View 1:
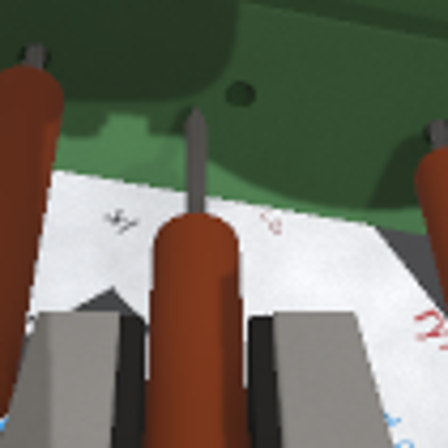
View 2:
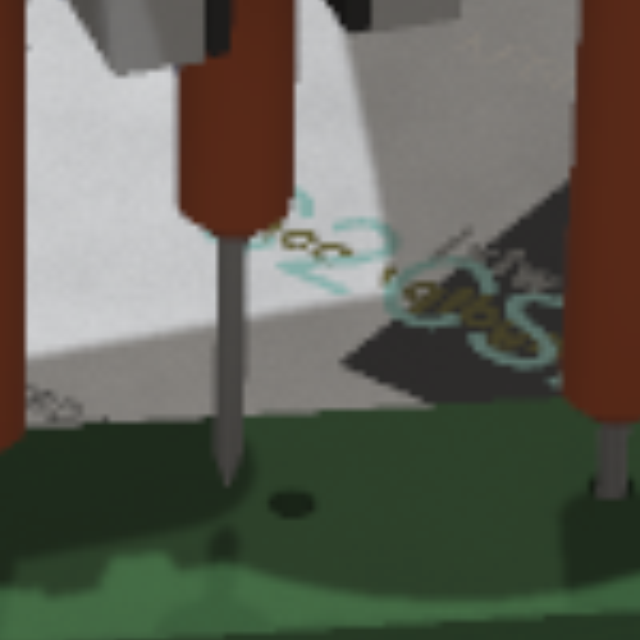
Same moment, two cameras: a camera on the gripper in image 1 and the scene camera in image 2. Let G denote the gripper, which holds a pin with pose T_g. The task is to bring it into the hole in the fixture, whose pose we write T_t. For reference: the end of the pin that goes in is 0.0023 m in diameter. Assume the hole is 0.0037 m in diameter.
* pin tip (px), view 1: x=196, y=107
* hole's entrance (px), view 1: x=240, y=95
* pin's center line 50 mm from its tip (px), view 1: x=196, y=416
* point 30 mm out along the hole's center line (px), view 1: x=248, y=250
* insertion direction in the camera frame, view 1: [0.00, -0.48, 0.88]
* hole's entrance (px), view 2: x=292, y=503
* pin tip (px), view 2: x=227, y=485
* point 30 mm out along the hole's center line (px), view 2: x=300, y=185
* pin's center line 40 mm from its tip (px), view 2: x=237, y=54
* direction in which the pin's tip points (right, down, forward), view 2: [-0.06, 0.79, 0.61]
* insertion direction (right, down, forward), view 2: [-0.06, 0.79, 0.61]
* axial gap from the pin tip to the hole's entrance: 2.9 mm
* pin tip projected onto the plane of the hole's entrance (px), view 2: x=227, y=514
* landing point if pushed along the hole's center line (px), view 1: x=196, y=95
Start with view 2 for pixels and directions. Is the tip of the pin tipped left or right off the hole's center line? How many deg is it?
0.0 degrees
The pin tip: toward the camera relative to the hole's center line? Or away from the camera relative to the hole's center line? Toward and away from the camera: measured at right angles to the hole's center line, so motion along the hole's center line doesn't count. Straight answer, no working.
toward
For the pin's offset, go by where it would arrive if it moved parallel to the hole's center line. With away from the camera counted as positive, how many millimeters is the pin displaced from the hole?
-1.8 mm
